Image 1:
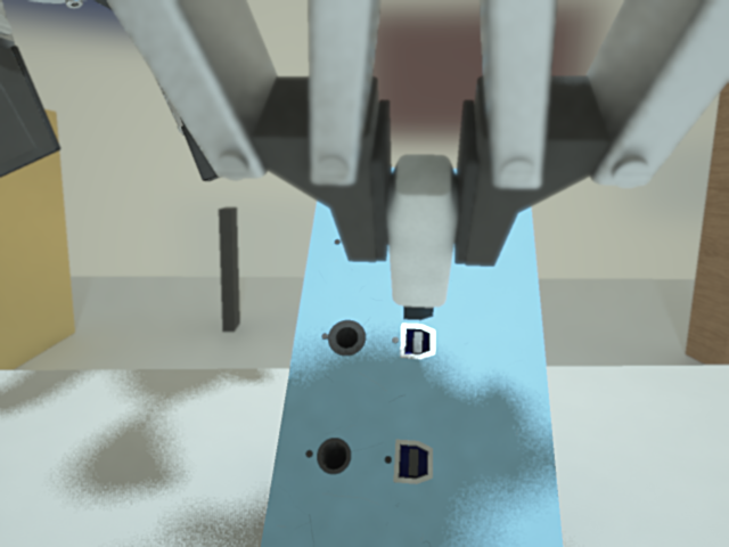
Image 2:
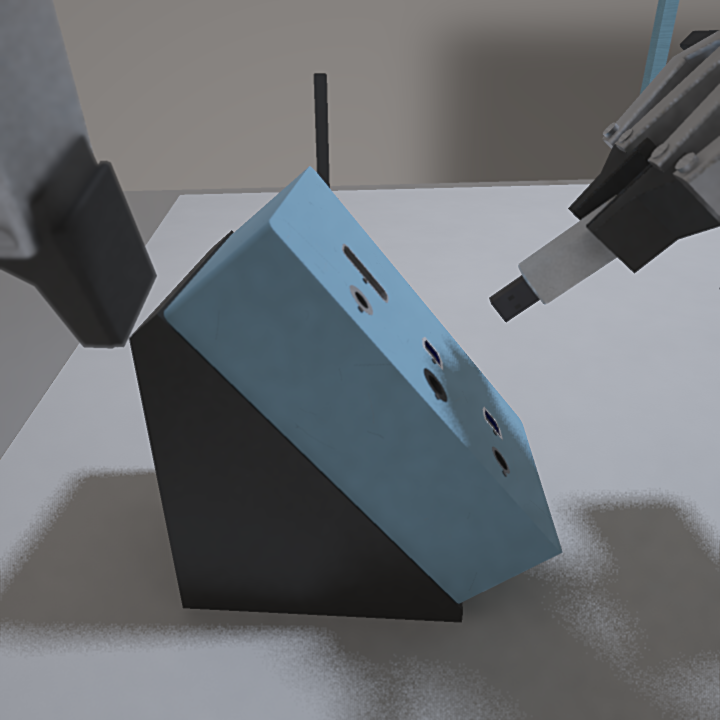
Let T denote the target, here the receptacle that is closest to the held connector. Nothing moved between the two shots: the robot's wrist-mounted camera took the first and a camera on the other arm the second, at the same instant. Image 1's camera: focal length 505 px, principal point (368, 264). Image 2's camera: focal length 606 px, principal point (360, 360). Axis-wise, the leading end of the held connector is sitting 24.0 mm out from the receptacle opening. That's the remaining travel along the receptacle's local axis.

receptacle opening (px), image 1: (417, 341)
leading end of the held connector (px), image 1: (418, 306)
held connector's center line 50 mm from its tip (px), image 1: (423, 176)
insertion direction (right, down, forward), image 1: [0.07, 0.50, 0.87]
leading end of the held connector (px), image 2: (496, 308)
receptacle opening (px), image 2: (432, 351)
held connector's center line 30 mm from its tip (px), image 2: (584, 247)
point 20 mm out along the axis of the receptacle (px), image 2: (485, 315)
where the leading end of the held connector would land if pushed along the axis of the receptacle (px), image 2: (432, 351)
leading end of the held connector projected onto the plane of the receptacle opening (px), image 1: (417, 341)
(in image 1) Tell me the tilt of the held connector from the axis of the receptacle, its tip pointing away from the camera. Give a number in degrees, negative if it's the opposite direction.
0
